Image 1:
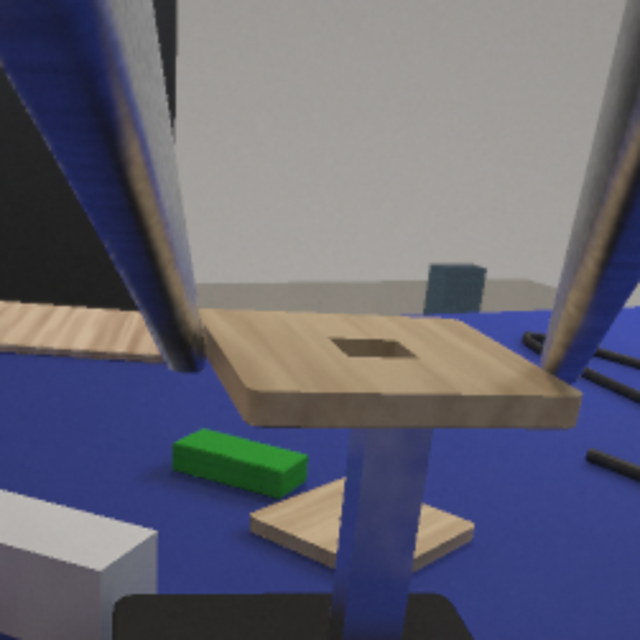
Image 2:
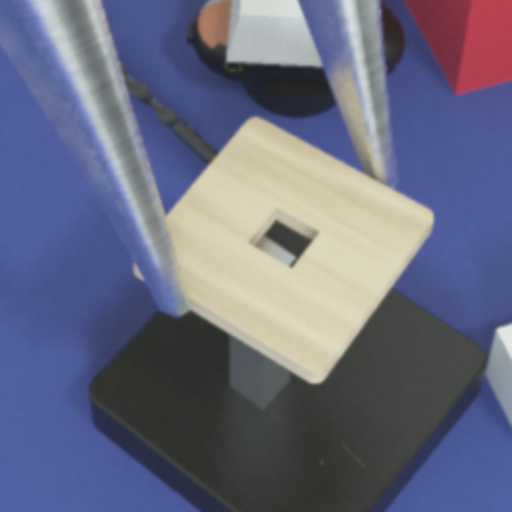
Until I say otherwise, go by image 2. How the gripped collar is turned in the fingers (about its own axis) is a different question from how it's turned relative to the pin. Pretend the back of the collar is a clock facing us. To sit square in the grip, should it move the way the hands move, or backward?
It should move the way the hands move, 18°.

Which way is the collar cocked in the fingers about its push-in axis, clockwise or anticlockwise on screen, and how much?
anticlockwise, 18°

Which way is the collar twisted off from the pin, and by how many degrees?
Counterclockwise, 5°

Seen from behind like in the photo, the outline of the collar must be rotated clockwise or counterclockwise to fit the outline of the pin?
clockwise

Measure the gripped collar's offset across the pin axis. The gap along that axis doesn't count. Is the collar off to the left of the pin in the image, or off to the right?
It's off to the right.

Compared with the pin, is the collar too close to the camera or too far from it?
Too far
